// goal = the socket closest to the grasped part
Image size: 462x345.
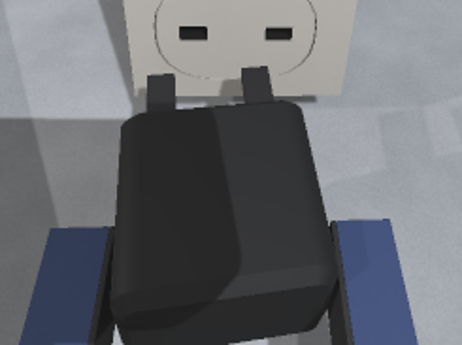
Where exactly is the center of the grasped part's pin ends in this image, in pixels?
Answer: (208, 74)
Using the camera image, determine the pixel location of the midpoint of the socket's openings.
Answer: (236, 33)
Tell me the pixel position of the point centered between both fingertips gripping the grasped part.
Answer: (224, 243)
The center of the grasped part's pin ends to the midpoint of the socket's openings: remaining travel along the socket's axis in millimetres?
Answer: 13.4 mm
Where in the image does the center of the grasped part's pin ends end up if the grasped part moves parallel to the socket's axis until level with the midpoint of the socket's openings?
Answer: (210, 37)
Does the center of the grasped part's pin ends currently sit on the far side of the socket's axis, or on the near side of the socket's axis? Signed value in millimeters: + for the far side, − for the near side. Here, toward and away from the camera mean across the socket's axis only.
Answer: 1.4
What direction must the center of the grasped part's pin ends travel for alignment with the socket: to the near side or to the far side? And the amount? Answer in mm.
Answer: near side, 1.4 mm
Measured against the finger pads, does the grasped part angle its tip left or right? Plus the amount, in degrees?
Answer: left, 6 deg
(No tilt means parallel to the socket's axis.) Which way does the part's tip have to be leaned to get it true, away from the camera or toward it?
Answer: Away
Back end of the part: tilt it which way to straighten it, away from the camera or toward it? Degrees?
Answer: Toward the camera, 5°
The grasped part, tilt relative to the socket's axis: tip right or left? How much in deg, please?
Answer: left, 6 deg
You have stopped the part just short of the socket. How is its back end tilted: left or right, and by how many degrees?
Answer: Right, 6°
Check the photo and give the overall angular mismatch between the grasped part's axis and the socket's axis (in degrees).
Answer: 8 deg
